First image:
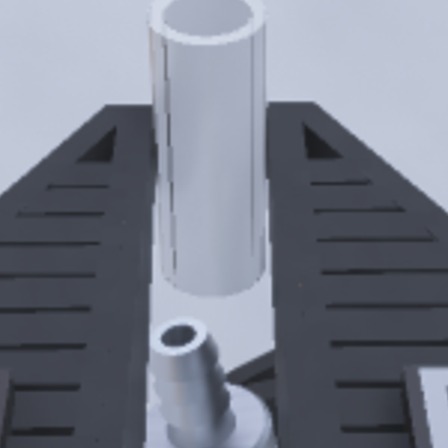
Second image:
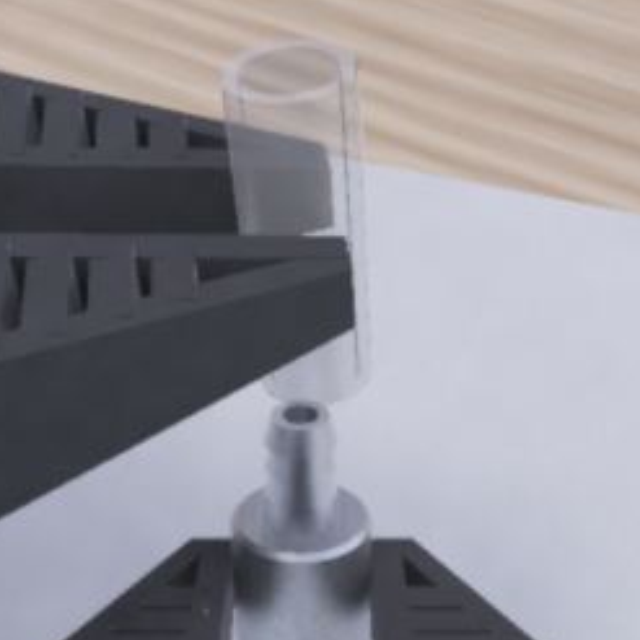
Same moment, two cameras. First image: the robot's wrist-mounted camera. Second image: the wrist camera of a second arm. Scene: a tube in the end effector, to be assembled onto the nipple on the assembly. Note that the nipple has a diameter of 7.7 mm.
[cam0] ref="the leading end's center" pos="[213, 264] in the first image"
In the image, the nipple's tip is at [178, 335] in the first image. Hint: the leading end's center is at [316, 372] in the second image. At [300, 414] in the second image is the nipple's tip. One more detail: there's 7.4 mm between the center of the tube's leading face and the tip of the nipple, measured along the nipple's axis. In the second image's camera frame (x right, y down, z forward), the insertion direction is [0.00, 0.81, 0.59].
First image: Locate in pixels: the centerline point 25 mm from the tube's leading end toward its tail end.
[207, 54]

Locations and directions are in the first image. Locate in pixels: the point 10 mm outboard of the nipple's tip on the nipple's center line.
[158, 257]

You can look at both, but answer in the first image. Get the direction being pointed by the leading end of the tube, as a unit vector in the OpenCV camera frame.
[0.03, 0.84, 0.55]

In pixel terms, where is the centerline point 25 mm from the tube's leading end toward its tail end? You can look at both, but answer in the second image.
[293, 122]

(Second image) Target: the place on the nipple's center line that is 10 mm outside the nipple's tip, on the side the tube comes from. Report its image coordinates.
[299, 323]

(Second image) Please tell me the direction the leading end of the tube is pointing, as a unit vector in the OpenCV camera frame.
[0.07, 0.69, 0.72]

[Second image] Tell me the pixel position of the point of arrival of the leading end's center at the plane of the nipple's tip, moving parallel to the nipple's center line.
[316, 440]

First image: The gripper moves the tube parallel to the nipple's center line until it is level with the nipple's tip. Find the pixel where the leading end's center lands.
[226, 322]

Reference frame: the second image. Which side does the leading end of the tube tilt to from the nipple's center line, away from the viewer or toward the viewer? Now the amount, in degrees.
Away, 10.0°

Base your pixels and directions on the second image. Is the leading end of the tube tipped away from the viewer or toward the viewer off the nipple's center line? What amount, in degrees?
Away, 10.0°

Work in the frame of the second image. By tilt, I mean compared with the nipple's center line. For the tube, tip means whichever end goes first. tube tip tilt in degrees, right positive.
4.1

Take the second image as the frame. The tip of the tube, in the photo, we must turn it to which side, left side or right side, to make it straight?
left

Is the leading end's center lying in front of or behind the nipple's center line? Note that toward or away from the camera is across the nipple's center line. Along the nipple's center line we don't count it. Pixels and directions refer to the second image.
In front

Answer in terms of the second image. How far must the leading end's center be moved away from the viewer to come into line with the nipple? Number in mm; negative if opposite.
4.9

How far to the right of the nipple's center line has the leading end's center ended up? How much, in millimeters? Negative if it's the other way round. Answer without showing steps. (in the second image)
1.6

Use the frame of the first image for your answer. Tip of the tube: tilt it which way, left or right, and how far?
8.7° to the right

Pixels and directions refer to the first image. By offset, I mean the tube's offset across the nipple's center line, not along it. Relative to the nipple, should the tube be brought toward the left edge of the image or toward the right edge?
It should be brought toward the left edge.
